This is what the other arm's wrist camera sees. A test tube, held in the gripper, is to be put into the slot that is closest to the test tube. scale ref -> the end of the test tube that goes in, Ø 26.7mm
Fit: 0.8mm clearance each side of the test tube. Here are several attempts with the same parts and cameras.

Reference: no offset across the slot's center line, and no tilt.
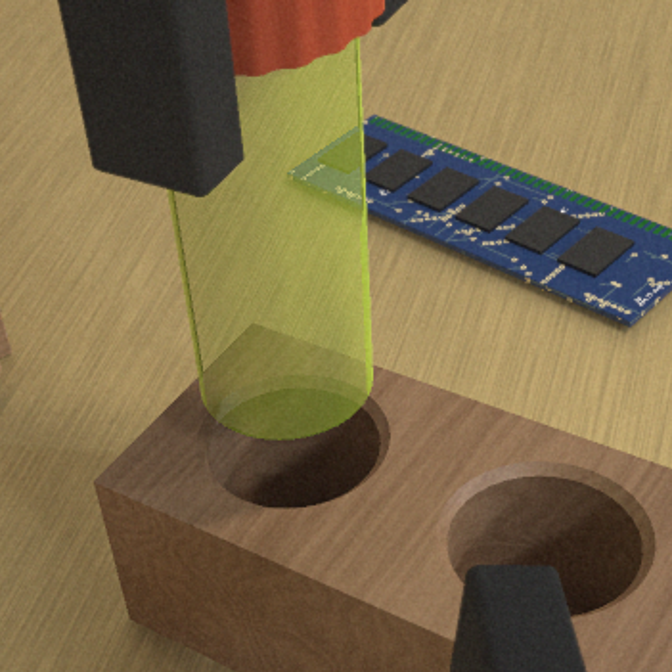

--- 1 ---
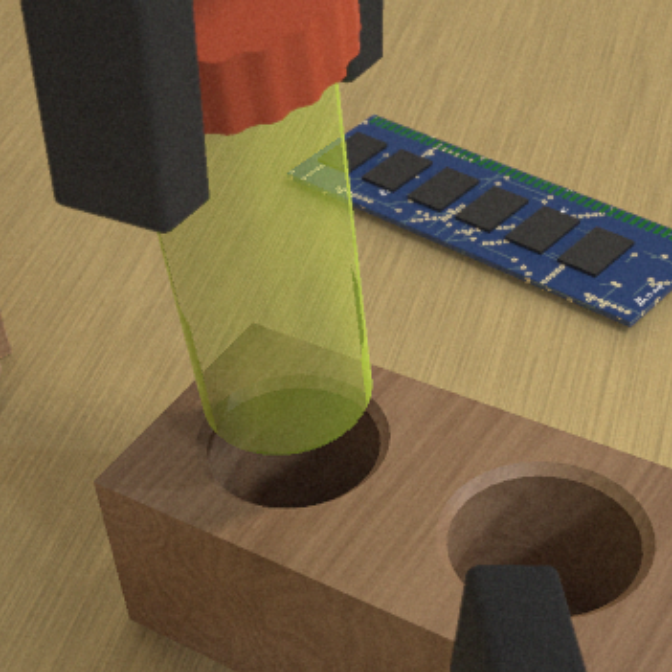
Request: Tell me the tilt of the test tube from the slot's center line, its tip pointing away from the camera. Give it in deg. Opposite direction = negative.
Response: 5
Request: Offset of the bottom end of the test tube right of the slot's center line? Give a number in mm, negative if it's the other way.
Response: -0.1
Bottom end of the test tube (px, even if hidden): [287, 394]
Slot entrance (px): [292, 438]
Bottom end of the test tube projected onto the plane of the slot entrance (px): [291, 436]
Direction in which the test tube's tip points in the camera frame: [0.16, 0.59, 0.79]
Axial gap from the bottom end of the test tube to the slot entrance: 8.9 mm
